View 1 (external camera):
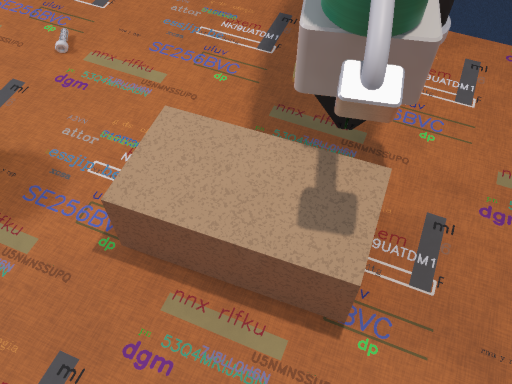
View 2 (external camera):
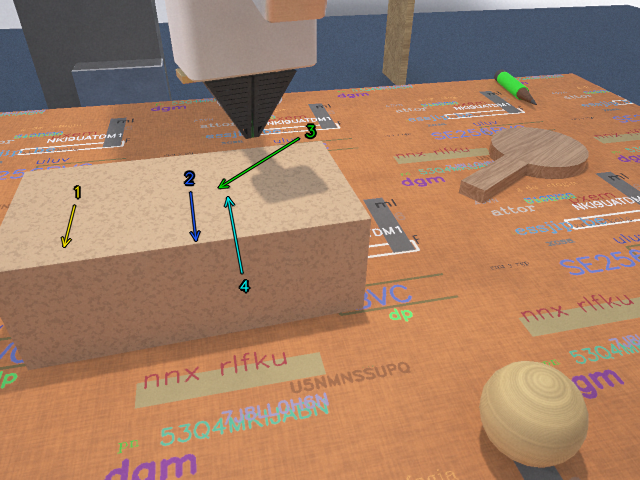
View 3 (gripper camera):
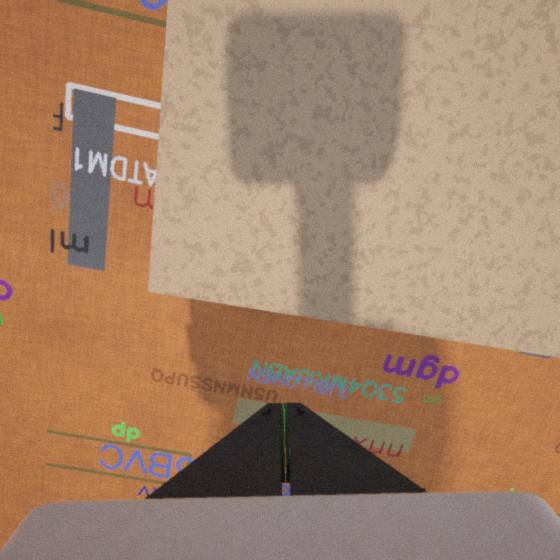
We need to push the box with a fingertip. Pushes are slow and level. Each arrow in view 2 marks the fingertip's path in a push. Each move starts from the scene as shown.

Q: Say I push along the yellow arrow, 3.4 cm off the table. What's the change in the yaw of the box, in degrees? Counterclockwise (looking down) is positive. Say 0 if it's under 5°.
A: 19

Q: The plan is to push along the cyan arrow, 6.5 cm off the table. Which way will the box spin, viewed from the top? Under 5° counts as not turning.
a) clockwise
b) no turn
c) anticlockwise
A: c

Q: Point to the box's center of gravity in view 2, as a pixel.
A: (194, 240)
